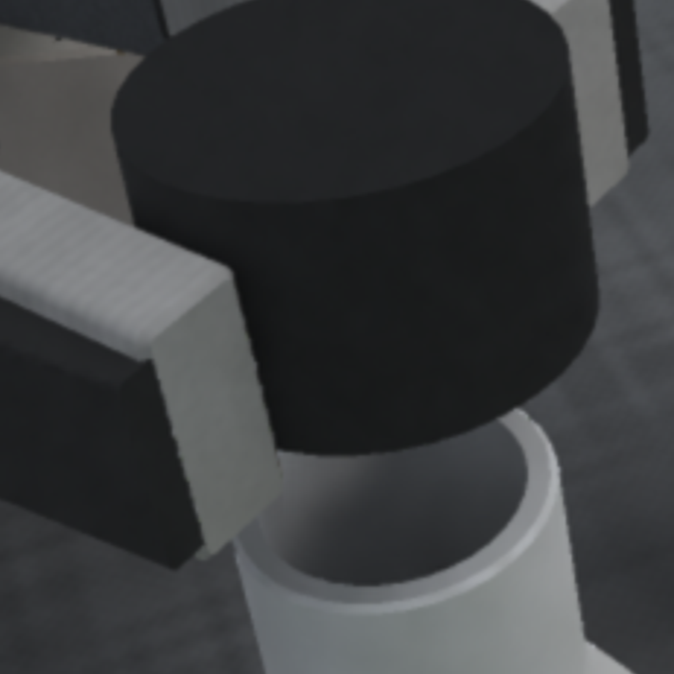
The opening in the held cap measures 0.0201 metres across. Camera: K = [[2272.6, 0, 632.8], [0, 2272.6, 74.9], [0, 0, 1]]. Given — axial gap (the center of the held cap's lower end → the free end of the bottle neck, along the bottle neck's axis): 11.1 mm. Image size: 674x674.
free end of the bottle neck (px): (393, 487)
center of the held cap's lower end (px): (385, 322)
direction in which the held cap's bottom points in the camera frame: [0.09, 0.87, 0.48]
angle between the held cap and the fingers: 87°
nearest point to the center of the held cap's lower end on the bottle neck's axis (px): (362, 339)
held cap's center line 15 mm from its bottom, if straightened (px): (341, 99)
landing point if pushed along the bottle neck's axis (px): (414, 469)
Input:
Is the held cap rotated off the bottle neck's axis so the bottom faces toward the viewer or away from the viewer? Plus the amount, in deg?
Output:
toward, 3°
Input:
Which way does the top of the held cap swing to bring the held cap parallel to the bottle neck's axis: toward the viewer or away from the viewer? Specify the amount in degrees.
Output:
toward, 3°
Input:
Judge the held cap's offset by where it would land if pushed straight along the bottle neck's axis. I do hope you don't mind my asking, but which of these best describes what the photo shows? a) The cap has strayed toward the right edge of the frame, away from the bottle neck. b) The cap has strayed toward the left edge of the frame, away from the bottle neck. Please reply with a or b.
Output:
a
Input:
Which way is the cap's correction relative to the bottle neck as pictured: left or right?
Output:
Left
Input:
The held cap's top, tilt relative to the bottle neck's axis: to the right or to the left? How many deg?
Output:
right, 1°
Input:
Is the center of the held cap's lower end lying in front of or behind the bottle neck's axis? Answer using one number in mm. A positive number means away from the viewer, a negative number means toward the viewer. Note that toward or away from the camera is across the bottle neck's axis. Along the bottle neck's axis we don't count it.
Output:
1.1
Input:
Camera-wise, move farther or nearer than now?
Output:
Nearer
